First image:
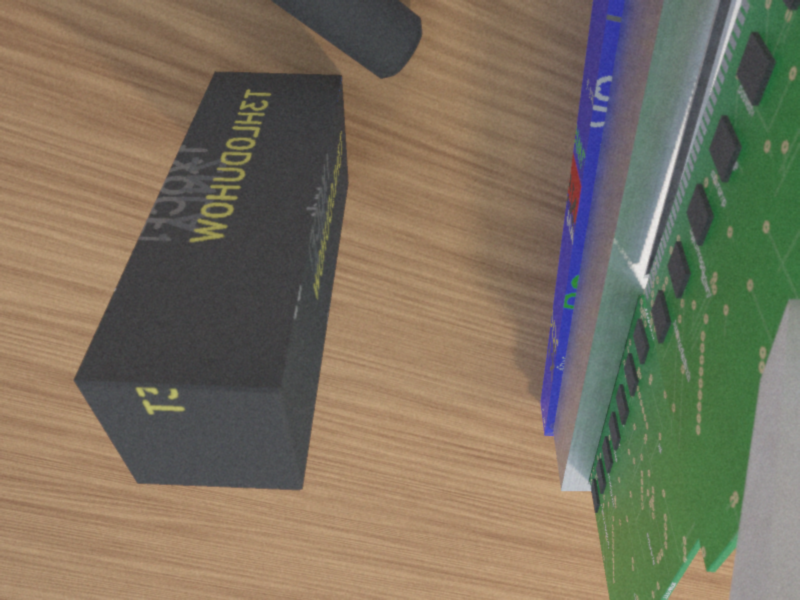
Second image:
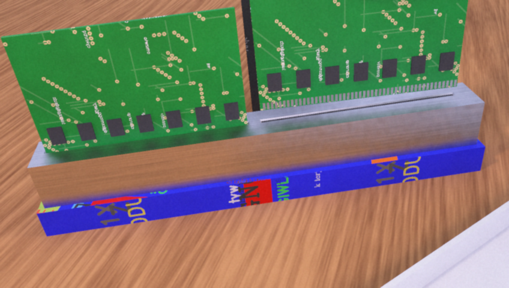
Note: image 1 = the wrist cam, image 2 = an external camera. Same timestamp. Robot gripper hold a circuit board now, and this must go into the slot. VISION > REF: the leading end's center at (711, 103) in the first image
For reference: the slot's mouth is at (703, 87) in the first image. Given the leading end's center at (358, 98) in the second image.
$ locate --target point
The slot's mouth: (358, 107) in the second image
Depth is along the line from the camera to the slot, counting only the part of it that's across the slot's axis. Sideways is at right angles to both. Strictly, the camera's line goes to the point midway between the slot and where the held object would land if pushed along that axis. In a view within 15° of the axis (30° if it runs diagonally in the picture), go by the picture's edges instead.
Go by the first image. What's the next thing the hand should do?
Swing the circuit board's rear end 2° right, pivoting on its leading end. Roll it 2° counterclockwise, as seen from its rear end. Then slide it straight in.
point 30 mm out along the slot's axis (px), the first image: (756, 189)
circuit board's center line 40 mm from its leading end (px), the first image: (778, 259)
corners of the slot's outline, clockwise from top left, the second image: (265, 119), (448, 93), (449, 95), (266, 121)
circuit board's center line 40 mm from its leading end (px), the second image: (360, 19)
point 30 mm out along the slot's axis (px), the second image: (360, 51)
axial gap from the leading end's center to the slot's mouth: 5 mm
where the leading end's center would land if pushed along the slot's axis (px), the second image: (358, 107)
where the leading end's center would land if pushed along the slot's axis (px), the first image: (702, 87)
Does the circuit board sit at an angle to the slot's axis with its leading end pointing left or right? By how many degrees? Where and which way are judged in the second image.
right, 1°
